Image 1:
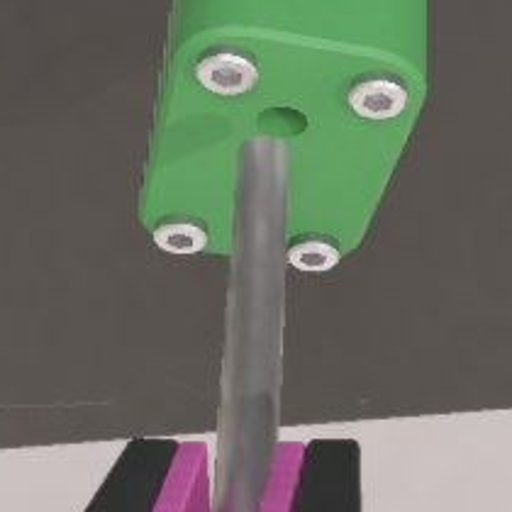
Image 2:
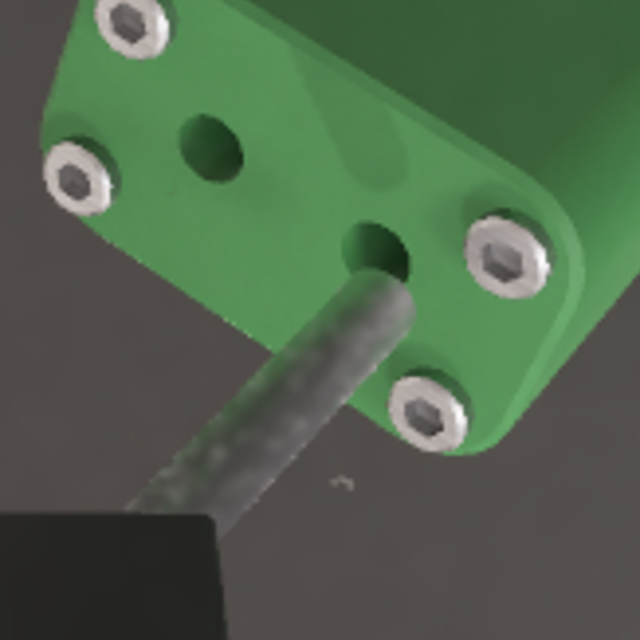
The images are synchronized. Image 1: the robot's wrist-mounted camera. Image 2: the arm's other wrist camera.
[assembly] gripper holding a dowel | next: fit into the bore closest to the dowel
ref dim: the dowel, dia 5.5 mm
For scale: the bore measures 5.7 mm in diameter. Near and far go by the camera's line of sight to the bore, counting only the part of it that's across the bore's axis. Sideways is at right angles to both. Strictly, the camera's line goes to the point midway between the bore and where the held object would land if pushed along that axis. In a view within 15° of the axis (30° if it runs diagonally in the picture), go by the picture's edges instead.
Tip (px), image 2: [380, 303]
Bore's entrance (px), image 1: [281, 122]
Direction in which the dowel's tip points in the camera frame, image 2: [0.56, -0.42, 0.71]
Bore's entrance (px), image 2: [375, 256]
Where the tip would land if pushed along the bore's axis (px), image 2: [422, 261]
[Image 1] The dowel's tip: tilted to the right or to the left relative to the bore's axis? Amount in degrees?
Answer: Left, 2°
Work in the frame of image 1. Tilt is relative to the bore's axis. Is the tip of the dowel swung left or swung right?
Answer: It's swung left.
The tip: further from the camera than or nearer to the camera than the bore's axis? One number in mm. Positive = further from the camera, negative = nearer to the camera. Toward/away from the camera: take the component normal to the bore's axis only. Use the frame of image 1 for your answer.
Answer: -3
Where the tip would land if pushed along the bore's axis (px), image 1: [269, 102]
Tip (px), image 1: [264, 151]
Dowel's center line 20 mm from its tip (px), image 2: [232, 460]
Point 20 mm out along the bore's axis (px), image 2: [234, 394]
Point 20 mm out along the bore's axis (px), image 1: [267, 284]
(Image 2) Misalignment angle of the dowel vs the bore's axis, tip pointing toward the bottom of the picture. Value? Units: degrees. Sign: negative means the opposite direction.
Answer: -1
